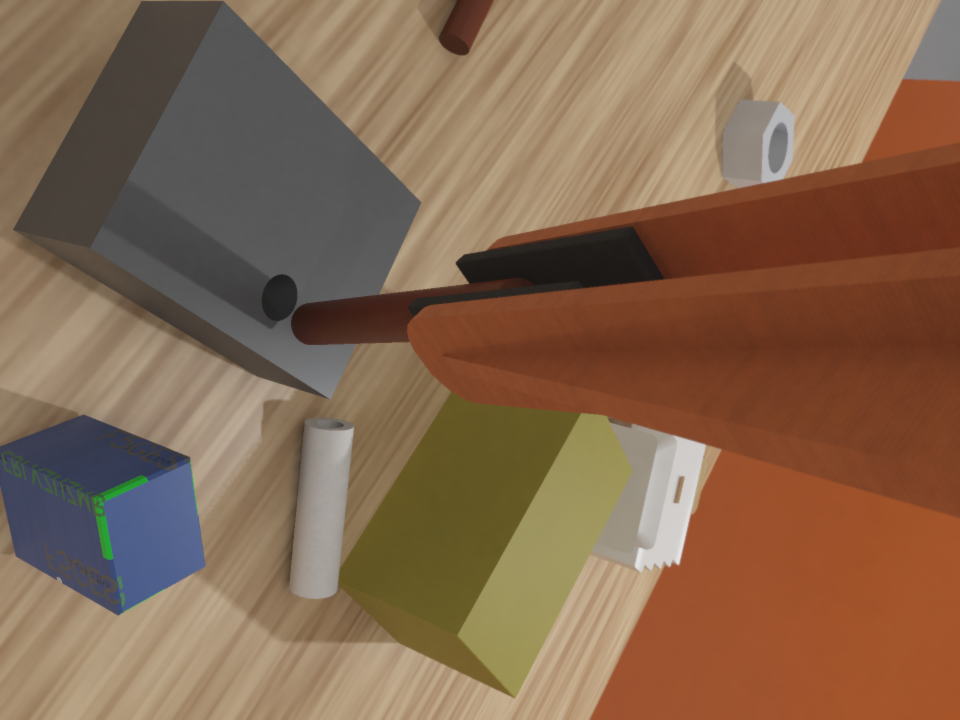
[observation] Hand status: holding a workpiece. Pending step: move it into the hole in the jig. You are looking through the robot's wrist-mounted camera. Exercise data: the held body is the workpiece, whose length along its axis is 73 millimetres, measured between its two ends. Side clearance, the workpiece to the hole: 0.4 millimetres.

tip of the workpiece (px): (310, 324)
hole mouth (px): (279, 297)
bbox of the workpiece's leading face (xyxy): [291, 302, 330, 345]
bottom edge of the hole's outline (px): (274, 320)
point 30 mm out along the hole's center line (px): (394, 325)
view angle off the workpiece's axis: 23°
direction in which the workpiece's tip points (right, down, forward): [-0.54, 0.00, 0.84]
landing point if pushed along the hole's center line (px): (297, 320)
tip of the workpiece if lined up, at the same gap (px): (293, 301)
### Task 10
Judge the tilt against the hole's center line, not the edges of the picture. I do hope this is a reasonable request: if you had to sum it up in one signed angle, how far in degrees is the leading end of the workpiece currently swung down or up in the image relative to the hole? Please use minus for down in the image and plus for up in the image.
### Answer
-8°
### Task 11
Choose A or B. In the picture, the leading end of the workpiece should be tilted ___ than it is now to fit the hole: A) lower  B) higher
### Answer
B
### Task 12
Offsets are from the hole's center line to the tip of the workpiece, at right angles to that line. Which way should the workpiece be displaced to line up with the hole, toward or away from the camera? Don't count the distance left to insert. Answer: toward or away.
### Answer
toward
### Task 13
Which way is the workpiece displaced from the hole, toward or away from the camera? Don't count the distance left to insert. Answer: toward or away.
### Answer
away
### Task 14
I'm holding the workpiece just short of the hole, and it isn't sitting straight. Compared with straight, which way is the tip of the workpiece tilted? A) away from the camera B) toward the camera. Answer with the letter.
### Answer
A
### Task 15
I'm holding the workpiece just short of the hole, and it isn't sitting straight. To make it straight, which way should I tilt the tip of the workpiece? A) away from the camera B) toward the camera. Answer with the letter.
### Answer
B
